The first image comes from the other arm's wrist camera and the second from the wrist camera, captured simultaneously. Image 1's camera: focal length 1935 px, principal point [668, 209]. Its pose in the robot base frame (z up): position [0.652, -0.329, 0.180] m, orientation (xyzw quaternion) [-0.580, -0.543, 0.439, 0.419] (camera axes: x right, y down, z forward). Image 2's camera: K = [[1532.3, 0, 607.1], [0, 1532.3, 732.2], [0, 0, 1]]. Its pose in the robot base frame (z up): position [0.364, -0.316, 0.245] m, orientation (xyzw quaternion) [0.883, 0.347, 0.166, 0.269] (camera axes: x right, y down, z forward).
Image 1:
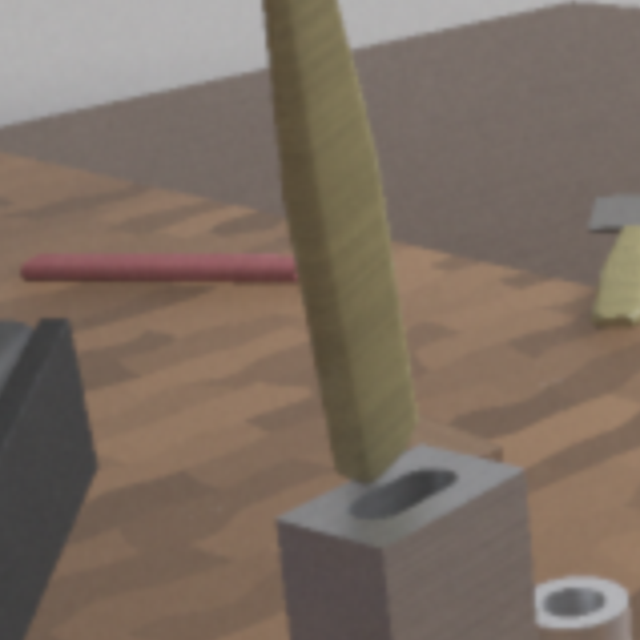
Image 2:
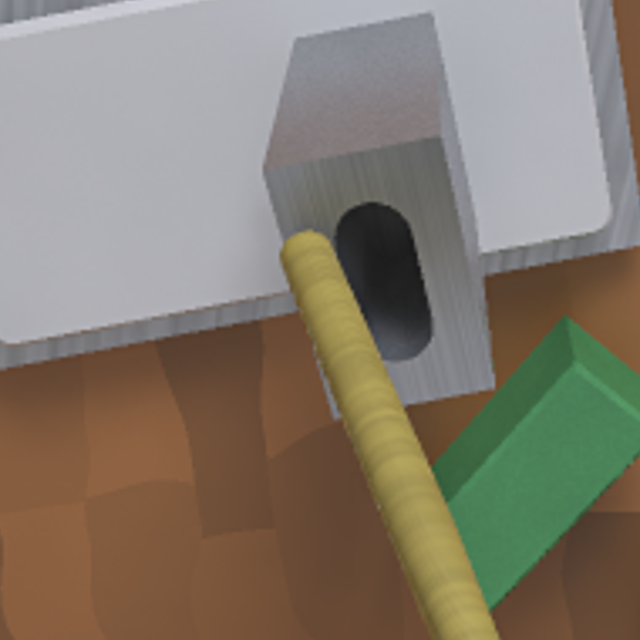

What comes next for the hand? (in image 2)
Tilt the gripped handle's rear end 17° left and 12° to the near side, pivoting on its leading end. Turn it 3° clockwise, as seen from its rear end. Move the gripped handle 8.2 mm right. Then guide it straight in.
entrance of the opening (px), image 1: [403, 493]
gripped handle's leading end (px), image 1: [380, 463]
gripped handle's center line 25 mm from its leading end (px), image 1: [356, 326]
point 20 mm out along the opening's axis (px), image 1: [389, 356]
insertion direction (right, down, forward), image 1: [0.05, 0.96, 0.26]
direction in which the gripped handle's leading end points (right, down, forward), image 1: [0.04, 0.81, 0.59]
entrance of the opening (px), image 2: [384, 284]
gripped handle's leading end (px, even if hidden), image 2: [311, 271]
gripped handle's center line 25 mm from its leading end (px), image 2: [369, 410]
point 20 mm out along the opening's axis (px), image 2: [382, 354]
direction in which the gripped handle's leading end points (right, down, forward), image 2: [-0.35, -0.74, 0.58]
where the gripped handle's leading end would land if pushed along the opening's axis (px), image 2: [311, 266]
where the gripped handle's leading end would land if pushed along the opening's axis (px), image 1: [381, 474]

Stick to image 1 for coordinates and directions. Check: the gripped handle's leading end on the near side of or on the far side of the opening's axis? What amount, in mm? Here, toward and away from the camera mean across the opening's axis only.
7.8 mm to the far side

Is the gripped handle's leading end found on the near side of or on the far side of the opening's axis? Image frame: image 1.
far side
